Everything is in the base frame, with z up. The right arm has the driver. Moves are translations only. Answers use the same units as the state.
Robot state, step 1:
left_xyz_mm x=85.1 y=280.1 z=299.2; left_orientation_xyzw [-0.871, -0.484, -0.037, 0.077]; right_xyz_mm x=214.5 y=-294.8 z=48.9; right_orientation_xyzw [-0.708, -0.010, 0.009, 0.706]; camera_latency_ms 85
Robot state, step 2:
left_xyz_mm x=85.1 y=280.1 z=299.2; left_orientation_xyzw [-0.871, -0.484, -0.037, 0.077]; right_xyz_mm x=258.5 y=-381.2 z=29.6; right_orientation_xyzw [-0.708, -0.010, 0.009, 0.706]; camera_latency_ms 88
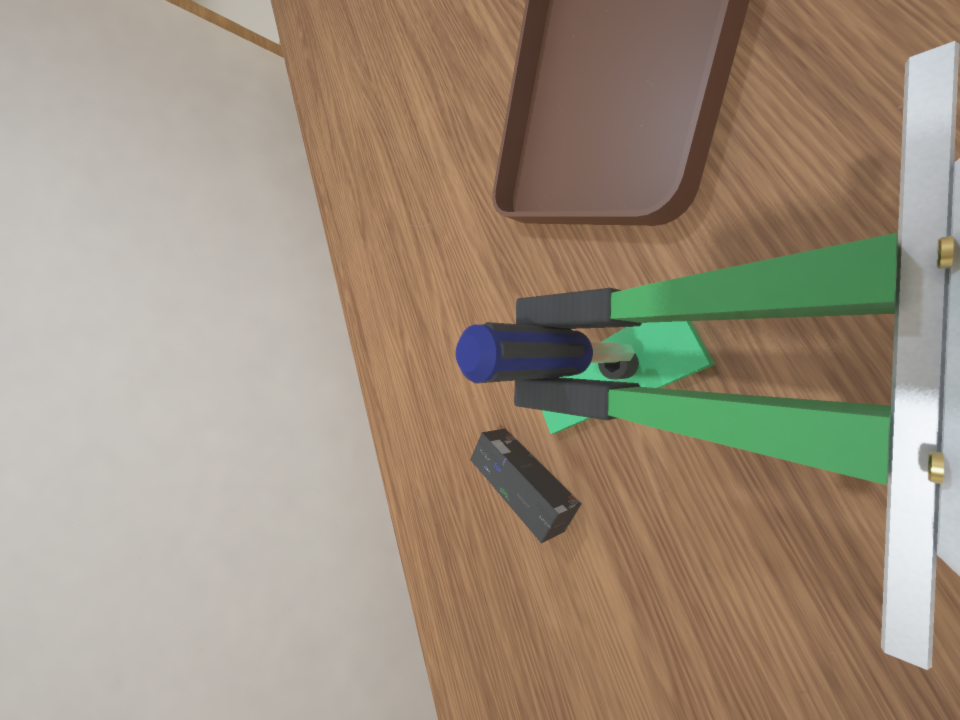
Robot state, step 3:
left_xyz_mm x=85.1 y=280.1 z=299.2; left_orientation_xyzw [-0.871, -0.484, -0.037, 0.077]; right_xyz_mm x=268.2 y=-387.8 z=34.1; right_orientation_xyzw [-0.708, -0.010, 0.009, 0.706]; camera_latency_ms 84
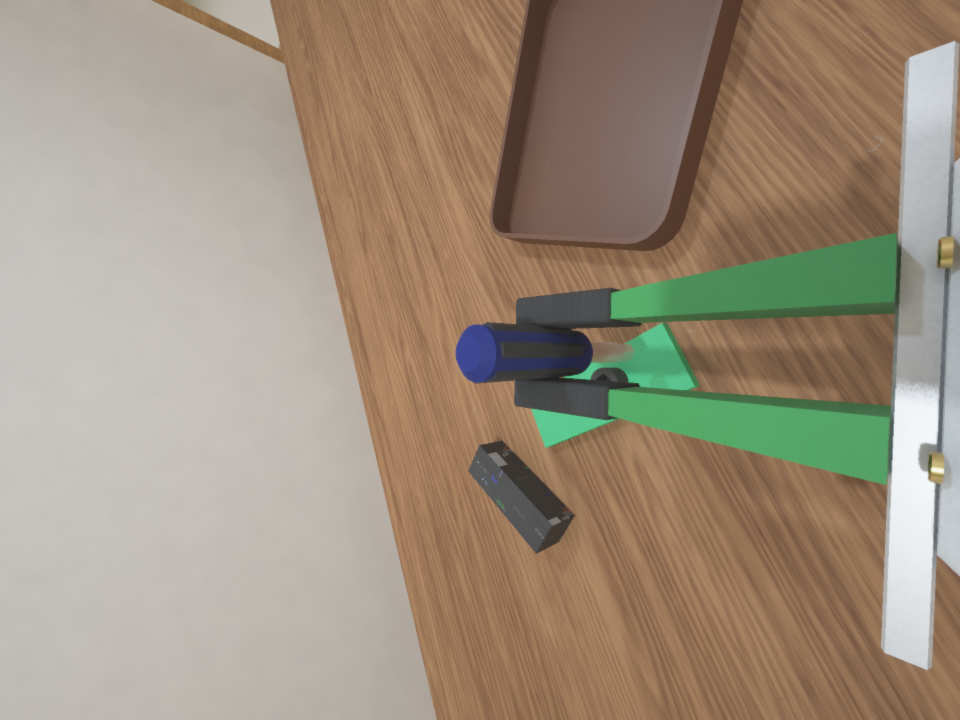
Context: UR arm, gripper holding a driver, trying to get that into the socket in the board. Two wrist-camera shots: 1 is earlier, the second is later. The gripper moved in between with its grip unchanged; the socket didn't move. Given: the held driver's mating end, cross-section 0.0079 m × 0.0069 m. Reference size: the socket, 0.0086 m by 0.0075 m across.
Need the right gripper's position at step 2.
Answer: x=258.5 y=-381.2 z=29.6

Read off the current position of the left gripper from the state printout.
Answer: x=85.1 y=280.1 z=299.2
